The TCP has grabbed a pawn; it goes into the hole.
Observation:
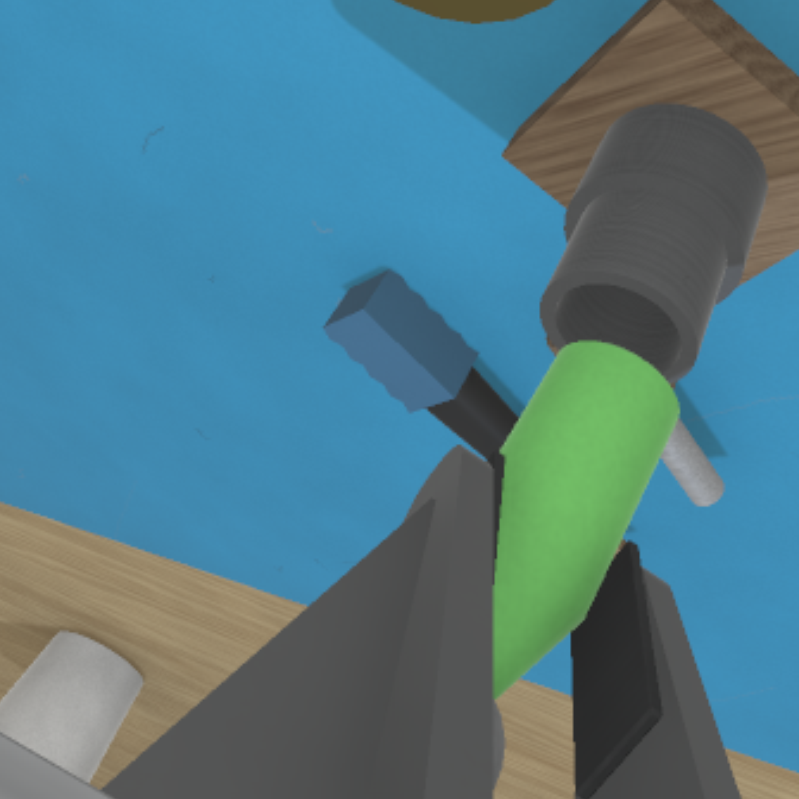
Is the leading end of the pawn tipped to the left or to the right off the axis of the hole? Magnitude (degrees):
6° right
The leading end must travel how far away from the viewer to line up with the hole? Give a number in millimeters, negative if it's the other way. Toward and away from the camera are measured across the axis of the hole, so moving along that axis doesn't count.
2.0
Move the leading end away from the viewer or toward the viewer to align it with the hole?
Away
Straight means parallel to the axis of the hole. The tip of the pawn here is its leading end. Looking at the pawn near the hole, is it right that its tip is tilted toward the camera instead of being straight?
Yes
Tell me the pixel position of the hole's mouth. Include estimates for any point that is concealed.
[616, 331]
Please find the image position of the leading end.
[618, 385]
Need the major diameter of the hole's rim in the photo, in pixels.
133
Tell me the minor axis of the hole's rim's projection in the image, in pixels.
83
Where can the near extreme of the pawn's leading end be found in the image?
[631, 351]
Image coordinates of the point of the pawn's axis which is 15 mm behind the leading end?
[553, 506]
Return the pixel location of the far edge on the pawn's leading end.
[605, 415]
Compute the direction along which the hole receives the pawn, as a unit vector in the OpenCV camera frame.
[0.34, -0.62, 0.71]
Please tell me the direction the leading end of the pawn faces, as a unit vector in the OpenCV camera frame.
[0.44, -0.62, 0.65]
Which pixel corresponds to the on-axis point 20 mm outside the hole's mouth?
[554, 483]
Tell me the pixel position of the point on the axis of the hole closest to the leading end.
[594, 387]
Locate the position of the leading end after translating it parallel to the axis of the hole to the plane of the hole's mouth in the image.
[639, 328]
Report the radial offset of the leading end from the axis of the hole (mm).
2.9
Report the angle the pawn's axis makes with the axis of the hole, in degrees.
7
